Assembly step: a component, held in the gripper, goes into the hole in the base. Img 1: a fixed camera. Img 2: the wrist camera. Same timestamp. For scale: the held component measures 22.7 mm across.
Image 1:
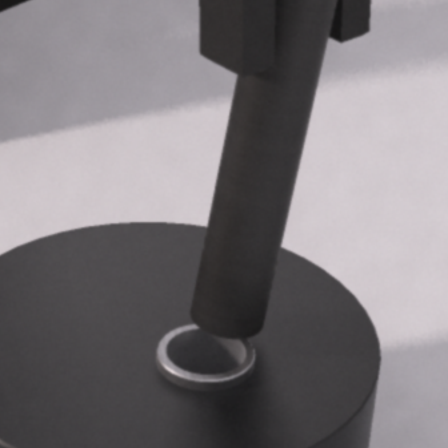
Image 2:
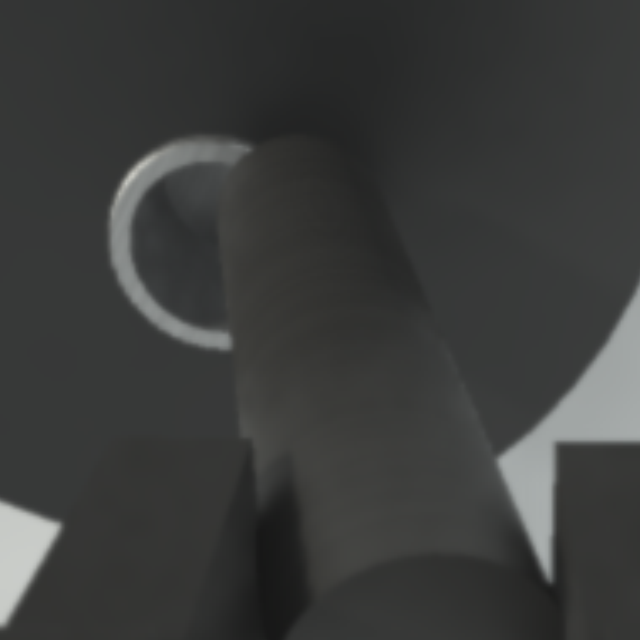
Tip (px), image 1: (226, 318)
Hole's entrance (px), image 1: (206, 351)
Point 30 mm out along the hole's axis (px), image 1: (211, 265)
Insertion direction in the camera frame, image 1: [-0.09, 0.87, 0.48]
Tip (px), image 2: (302, 220)
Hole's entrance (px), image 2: (218, 249)
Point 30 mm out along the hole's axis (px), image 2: (198, 318)
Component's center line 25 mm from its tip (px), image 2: (319, 284)
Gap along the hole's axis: 4.3 mm
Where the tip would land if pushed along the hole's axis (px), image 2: (303, 212)
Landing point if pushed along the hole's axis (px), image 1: (226, 329)
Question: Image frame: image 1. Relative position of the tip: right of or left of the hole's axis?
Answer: Right
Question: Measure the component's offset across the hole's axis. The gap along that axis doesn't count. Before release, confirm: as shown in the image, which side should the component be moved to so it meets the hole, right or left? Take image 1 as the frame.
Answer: Left
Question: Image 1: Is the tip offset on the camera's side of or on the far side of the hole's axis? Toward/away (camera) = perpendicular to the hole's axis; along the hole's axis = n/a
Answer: Far side
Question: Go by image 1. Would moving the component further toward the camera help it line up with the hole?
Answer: Yes
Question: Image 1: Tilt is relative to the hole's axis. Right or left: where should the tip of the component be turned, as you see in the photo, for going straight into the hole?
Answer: right
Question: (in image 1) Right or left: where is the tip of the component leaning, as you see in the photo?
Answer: left
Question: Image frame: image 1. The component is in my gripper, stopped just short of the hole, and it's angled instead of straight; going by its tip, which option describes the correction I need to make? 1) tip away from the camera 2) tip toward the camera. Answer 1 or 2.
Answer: 1
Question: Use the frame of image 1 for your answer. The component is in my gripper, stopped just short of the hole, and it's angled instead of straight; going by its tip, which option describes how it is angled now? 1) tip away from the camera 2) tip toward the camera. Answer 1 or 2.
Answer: 2
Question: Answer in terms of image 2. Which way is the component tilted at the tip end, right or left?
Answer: Left
